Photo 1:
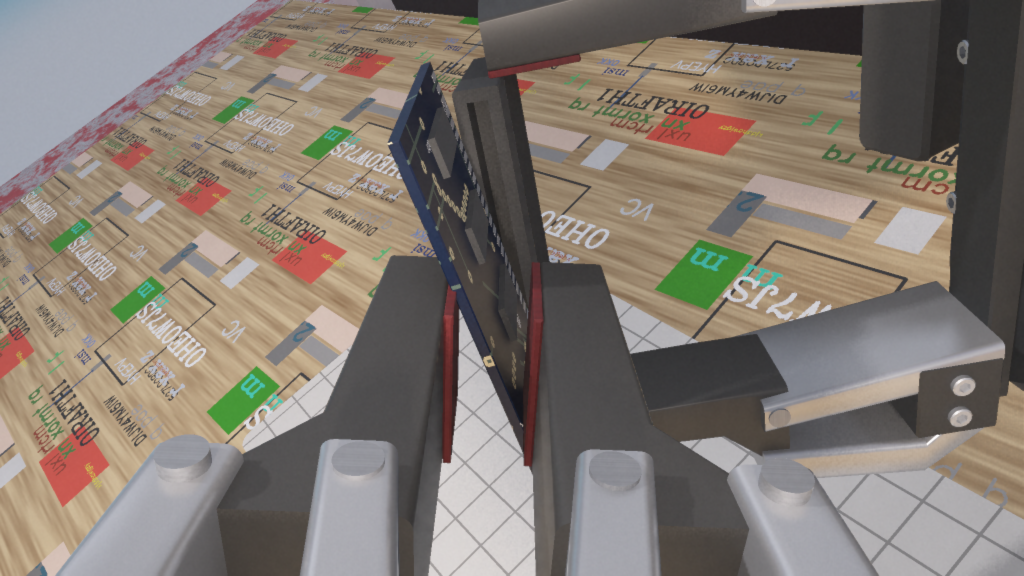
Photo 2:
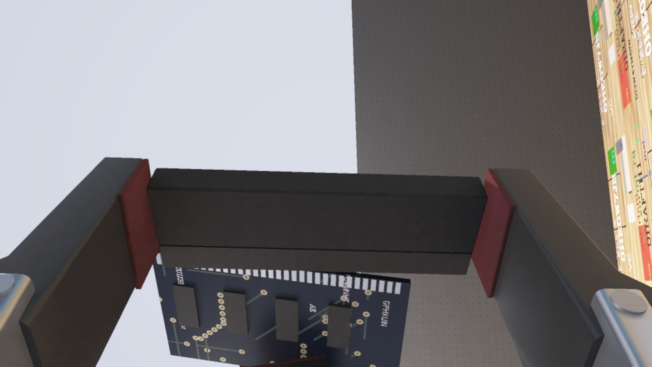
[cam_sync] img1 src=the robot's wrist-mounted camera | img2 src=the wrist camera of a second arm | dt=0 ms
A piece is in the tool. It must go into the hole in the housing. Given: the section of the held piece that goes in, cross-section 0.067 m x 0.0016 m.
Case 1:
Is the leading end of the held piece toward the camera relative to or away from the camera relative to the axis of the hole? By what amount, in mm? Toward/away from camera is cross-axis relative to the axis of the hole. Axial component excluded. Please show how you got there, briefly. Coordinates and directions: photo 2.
Photo 2: leading end at [277, 264], hole at [316, 259]
Photo 1: leading end at [497, 243], hole at [513, 282]
Let g be the gap along the axis, d the offset away from photo 2's camera, and s the offset to the right in photo 2
s ≈ -9.7 mm
In photo 2 it looks 1.5 mm out along the axis: 0.7 g - 0.71 d - 0.04 s = 1.5
In photo 1 it looks -4.3 mm across the axis (right is positive): -0.95 d + 0.31 s = -4.3
Solving: g = 3.0 mm, d = 1.4 mm
So: Away, 1.4 mm
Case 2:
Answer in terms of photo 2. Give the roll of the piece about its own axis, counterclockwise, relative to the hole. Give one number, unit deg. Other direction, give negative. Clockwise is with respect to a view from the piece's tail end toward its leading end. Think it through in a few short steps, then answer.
Across its leading end, its midline runs from [156, 249] to [405, 280]
Matched to the hole, that would run from [148, 262] to [404, 266]
So it's rolled about 9° counterclockwise
So: 9
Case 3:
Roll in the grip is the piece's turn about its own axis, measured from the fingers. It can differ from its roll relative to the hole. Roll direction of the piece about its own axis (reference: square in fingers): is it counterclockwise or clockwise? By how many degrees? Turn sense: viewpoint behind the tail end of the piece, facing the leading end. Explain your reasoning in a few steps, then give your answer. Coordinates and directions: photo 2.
Across its leading end, its midline runs from [156, 249] to [405, 280]
Square in the fingers, that would run from [143, 282] to [398, 248]
So it's rolled about 22° counterclockwise
So: Counterclockwise, 22°
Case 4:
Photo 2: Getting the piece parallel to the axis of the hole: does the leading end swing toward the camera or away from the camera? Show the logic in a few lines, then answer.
Leading end at [277, 264]
30 mm back along its center line: [280, 347]
If it were straight, that would be at [279, 338]
The difference has a component of 9.1 px toward the camera
At about 2.98 px/mm, that's 9.1 / 2.98 = 3.1 mm
Its tail end leans asin(3.1 / 30) = 6° that way, so its leading end points away from the camera
So: Toward
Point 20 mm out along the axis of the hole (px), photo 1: [501, 340]
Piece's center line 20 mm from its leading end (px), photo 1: [494, 298]
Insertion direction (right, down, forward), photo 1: [0.10, -0.48, 0.87]
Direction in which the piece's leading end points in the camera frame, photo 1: [0.00, -0.48, 0.88]
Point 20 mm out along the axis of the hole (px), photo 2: [314, 312]
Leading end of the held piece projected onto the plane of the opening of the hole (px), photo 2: [276, 255]
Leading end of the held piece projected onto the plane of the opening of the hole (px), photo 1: [499, 235]
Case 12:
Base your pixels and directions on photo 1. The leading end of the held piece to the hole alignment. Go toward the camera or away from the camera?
Away
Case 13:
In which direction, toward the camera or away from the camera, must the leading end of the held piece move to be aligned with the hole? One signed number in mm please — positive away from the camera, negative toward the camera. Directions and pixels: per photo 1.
8.7
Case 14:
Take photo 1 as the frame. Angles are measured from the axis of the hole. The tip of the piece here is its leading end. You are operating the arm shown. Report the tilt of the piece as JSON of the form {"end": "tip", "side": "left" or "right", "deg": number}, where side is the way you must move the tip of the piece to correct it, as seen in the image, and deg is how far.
{"end": "tip", "side": "right", "deg": 6}
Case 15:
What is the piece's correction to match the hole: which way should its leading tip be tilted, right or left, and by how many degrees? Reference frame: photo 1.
Right, 6 degrees
